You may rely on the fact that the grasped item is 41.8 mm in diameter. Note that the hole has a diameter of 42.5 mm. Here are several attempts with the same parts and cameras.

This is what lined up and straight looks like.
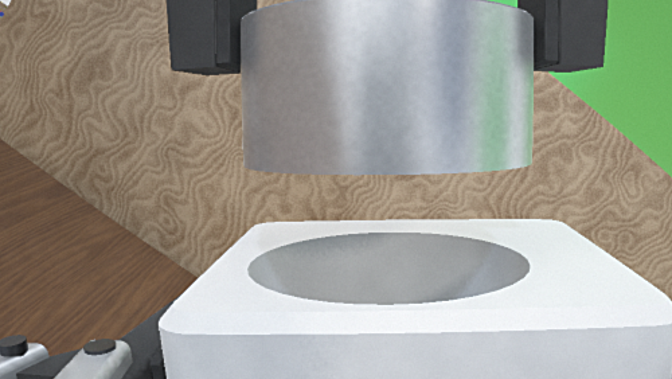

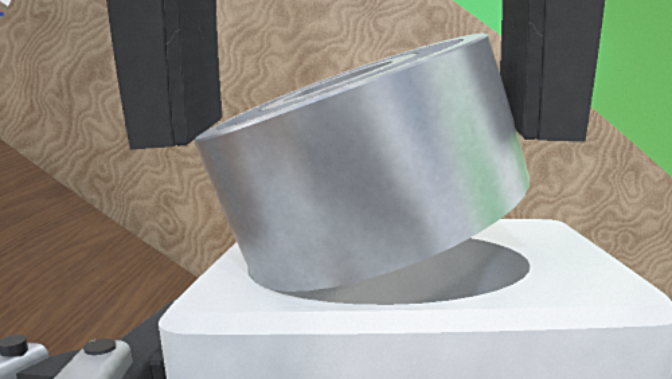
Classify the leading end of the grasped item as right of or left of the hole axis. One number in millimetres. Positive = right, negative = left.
0

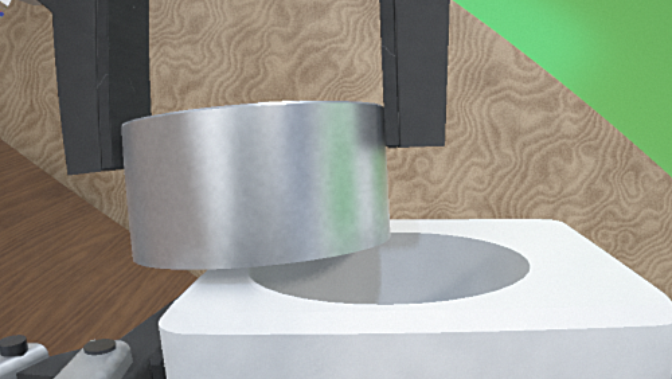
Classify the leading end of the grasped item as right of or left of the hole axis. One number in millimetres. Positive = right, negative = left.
-20
